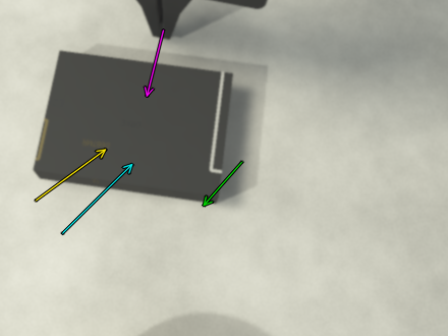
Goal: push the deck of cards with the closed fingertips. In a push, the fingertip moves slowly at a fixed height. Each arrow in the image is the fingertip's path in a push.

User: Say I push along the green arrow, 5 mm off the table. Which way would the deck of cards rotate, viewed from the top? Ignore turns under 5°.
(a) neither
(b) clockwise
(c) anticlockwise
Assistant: b
